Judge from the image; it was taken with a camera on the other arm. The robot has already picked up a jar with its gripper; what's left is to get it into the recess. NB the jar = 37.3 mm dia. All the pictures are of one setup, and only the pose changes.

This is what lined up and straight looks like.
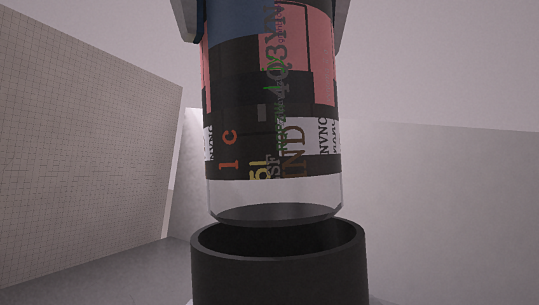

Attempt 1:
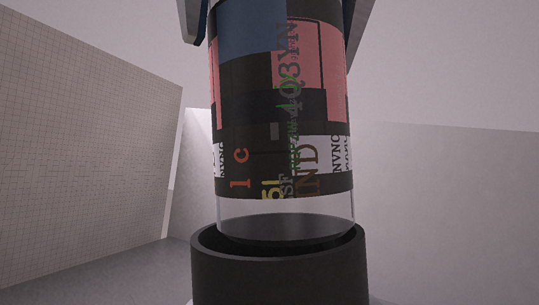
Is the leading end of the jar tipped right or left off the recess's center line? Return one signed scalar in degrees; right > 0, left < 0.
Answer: 0.0
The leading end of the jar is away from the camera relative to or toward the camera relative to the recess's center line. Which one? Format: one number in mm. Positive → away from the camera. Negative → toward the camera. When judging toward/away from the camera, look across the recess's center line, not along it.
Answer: -0.6

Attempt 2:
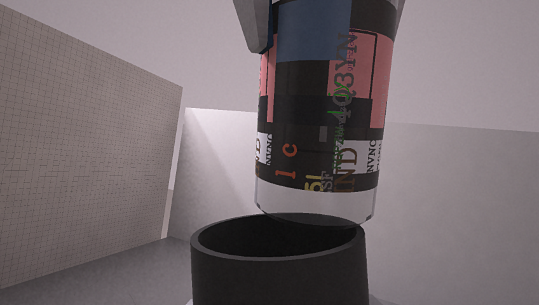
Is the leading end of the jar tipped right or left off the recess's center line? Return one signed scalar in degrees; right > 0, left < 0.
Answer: -6.9
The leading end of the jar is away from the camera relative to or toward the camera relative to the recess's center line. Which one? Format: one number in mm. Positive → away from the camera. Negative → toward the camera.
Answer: 12.0

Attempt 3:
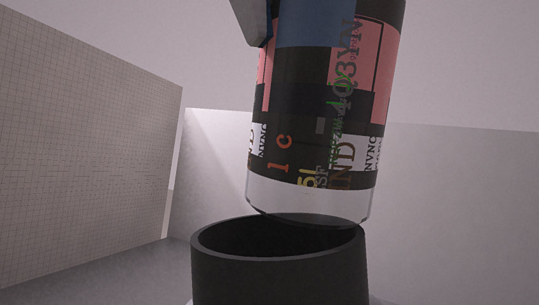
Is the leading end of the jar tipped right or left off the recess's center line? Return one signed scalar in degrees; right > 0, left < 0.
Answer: -10.2
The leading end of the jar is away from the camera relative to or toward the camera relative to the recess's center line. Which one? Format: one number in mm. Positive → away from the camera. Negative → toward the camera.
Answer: 7.2

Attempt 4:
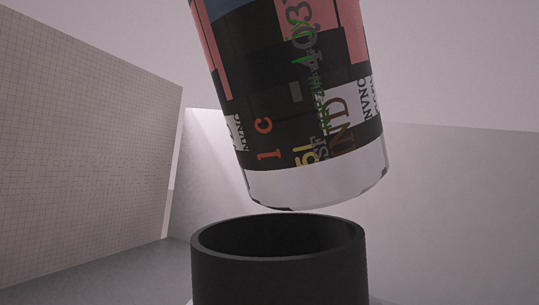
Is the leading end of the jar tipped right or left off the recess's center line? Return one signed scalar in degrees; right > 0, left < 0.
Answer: 11.3
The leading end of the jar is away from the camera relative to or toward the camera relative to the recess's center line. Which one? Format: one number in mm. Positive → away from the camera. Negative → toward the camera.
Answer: -1.2

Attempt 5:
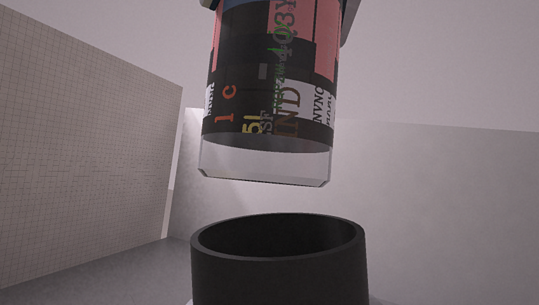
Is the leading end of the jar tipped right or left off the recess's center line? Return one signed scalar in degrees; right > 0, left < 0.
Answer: -8.2
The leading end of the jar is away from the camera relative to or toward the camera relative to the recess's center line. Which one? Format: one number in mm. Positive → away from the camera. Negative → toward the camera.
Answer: 1.0

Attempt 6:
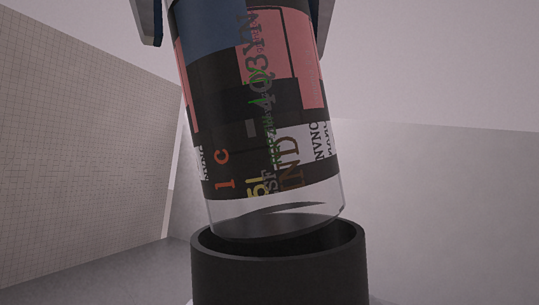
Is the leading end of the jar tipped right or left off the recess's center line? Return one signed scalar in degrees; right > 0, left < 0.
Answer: 8.0
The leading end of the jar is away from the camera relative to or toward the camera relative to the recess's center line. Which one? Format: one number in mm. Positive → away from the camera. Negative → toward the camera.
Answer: -0.4
